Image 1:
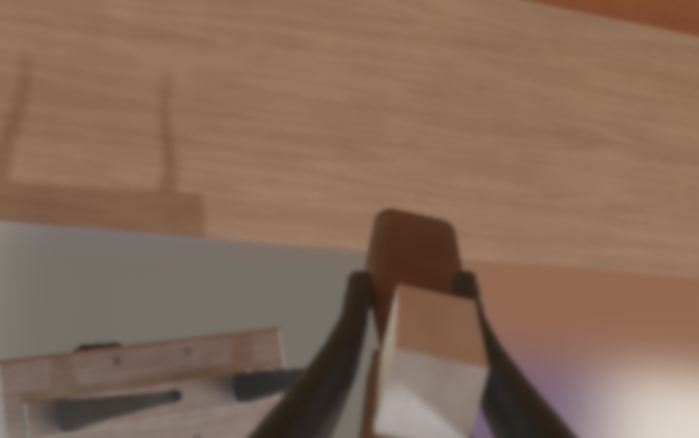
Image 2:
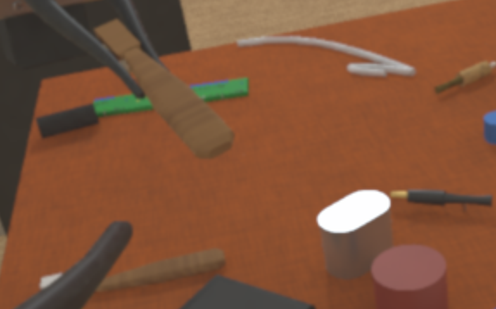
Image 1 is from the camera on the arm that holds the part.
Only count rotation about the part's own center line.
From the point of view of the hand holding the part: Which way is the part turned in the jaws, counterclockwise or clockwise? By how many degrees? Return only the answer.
13.0° clockwise

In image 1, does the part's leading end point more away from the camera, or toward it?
Away

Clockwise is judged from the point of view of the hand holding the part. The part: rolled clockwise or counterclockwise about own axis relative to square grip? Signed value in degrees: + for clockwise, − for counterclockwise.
13.0
